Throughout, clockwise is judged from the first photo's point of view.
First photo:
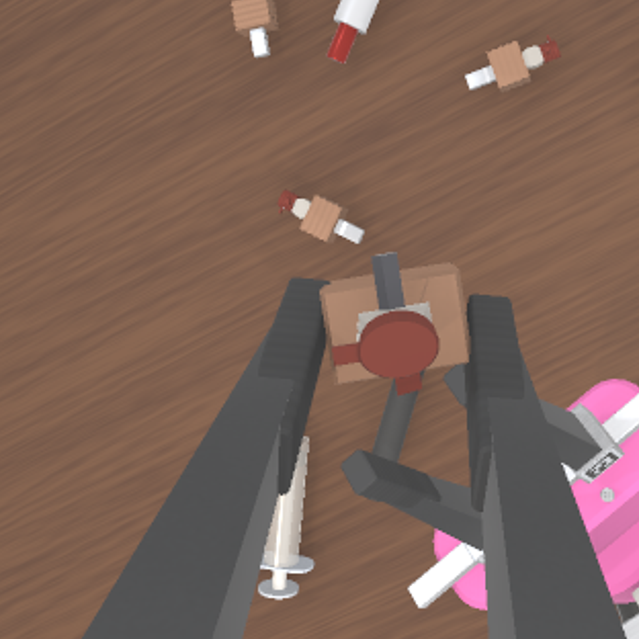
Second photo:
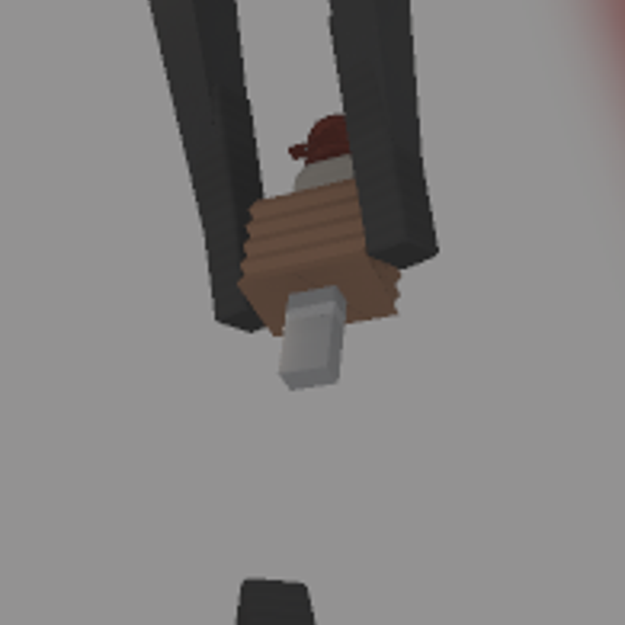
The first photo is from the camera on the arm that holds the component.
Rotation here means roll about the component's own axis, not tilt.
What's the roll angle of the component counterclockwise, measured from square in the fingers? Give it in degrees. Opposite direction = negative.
+14
